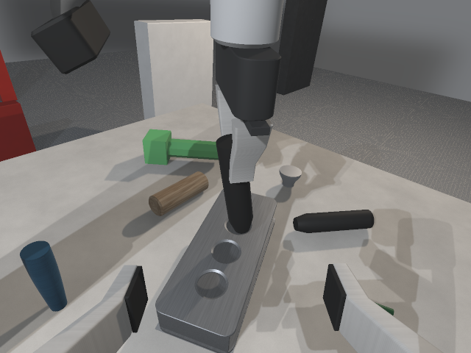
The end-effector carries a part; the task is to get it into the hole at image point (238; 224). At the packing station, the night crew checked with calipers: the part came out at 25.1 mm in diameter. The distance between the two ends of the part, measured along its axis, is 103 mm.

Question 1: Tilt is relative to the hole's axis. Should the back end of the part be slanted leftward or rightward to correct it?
It should be slanted rightward.
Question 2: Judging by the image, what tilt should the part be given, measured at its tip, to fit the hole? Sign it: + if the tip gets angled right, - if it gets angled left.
-9°
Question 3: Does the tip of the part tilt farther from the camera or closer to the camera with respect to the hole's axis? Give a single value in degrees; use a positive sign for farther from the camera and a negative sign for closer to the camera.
0
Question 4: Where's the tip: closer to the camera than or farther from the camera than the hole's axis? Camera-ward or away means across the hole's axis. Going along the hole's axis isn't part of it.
Closer
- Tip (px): [242, 227]
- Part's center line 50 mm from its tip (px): [237, 190]
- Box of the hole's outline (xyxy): [226, 216, 250, 233]
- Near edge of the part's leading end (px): [241, 233]
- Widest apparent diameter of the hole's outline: 24 px
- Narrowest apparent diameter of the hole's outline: 17 px
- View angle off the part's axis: 44 degrees
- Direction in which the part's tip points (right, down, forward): [0.10, 0.80, 0.58]
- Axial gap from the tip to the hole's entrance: 10 mm
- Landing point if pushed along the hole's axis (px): [241, 234]
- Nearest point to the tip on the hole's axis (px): [238, 218]
